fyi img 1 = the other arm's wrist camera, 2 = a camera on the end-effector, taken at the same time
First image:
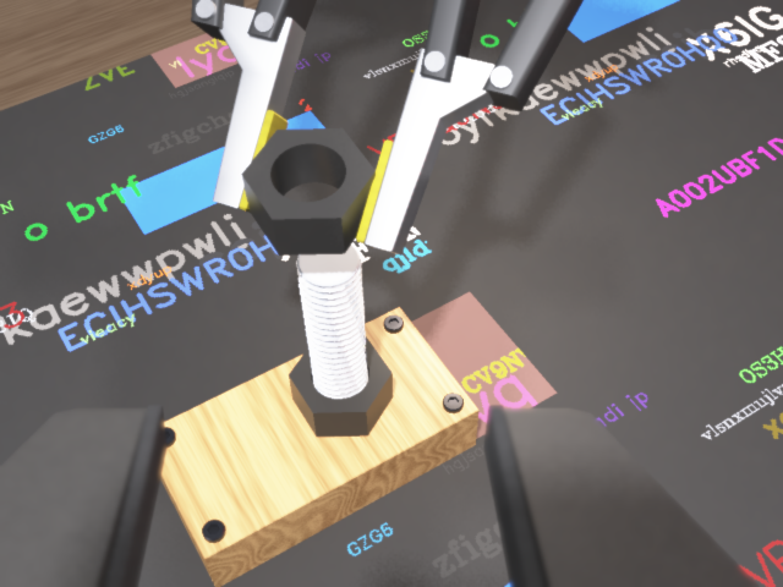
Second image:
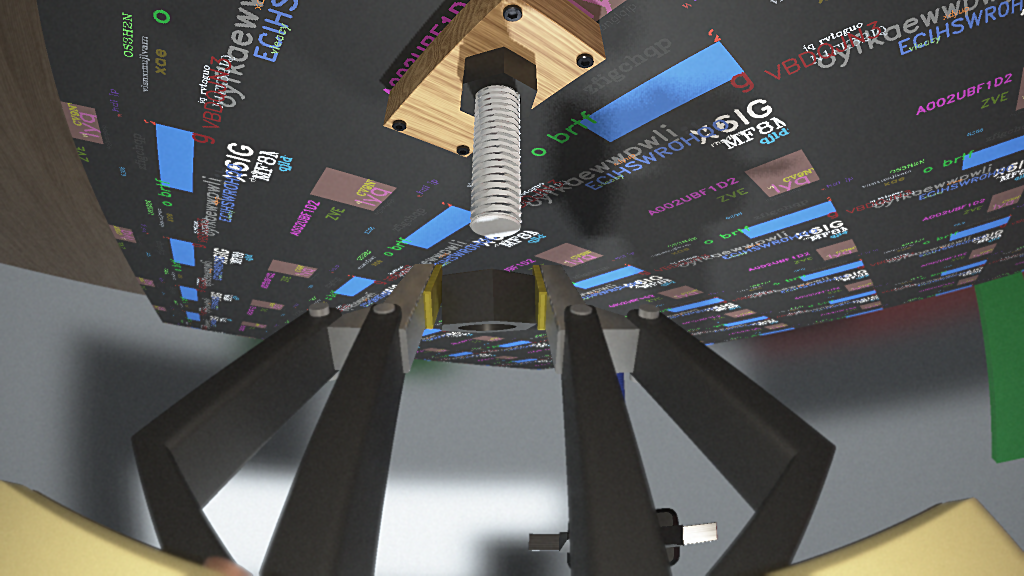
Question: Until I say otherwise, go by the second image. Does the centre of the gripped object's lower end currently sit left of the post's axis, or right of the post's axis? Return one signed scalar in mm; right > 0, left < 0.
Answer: -3
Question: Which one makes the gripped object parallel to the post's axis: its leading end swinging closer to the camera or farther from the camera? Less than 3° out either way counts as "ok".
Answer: farther
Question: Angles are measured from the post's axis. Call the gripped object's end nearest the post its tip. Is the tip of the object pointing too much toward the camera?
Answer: Yes
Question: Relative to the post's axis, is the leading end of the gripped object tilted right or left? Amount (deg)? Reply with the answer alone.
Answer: 2° left
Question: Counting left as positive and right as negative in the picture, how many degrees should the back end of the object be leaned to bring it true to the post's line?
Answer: 2°
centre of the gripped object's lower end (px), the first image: (313, 210)
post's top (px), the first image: (328, 260)
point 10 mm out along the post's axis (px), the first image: (325, 232)
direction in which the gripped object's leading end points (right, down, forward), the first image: [0.01, 0.55, 0.84]
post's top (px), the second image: (495, 227)
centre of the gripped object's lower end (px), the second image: (485, 280)
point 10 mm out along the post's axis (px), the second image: (495, 258)
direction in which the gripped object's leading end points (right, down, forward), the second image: [-0.04, -0.98, 0.20]
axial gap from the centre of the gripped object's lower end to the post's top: 17 mm
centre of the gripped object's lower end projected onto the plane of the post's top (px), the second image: (486, 227)
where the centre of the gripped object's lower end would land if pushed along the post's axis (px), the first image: (318, 257)
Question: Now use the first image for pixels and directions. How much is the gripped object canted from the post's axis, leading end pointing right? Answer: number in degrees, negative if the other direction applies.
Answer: 0
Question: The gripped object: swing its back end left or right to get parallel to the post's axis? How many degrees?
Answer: 0°
